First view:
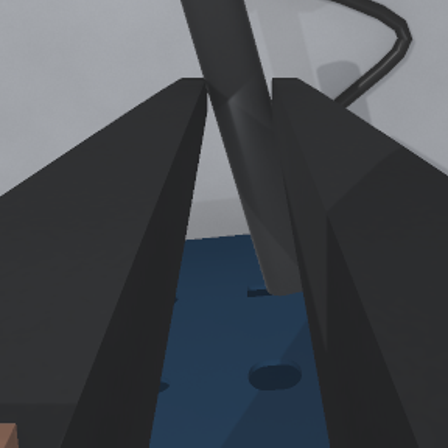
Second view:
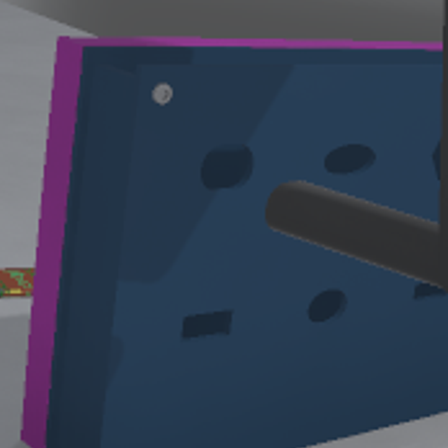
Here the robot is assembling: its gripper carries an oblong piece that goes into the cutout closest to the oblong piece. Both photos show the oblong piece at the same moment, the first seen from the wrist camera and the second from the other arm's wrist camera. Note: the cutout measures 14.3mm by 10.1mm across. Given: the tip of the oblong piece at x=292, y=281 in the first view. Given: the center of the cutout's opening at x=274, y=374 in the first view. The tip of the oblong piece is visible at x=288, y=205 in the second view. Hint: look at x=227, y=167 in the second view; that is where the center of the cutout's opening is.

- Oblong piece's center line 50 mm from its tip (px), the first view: x=239, y=96
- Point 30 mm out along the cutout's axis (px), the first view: x=264, y=273
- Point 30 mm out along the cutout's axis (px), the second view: x=323, y=207
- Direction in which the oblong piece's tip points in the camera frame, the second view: [-0.76, -0.24, 0.61]
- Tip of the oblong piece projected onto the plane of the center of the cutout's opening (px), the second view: x=201, y=169
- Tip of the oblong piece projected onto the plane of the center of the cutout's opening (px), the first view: x=300, y=372

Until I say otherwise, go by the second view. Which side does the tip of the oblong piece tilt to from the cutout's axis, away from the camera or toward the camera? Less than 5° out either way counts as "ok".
Toward

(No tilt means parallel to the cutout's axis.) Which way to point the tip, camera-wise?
Away from the camera.

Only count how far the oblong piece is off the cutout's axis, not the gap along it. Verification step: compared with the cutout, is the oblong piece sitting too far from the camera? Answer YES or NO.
NO

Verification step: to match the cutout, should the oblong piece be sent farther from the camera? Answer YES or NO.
YES

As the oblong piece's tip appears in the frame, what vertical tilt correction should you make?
Tip tilted up

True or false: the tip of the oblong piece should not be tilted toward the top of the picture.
False
